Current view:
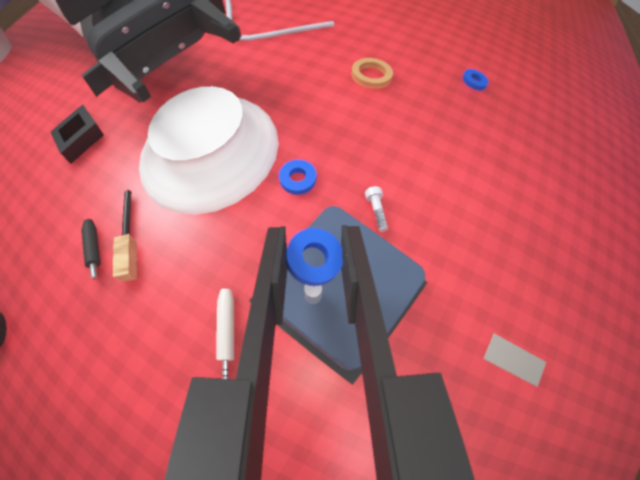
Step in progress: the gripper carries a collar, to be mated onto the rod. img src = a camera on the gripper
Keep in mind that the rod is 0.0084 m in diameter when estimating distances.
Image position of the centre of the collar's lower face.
(312, 259)
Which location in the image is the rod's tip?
(313, 288)
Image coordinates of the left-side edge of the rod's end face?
(304, 288)
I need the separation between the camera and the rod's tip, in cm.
16.3 cm
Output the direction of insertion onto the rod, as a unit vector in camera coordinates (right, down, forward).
[-0.01, 0.39, 0.92]
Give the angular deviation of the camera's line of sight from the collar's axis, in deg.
22
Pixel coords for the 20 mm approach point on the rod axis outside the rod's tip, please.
(312, 276)
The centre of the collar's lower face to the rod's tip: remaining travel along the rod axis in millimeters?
Can't tell exactly when looking along the axis: roughly 0 to 16 mm. A look from the side would help.
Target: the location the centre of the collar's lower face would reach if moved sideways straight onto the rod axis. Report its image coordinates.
(312, 282)
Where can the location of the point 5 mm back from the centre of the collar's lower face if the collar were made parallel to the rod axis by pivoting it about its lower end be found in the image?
(312, 255)
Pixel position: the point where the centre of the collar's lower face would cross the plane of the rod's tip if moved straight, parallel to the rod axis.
(313, 267)
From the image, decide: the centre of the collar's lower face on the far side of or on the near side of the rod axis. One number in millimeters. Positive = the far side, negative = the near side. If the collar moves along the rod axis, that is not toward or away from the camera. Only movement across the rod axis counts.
10.7
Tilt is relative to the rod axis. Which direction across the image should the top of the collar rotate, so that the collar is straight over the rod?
Left
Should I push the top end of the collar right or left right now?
Left
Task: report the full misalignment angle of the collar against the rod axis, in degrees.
11
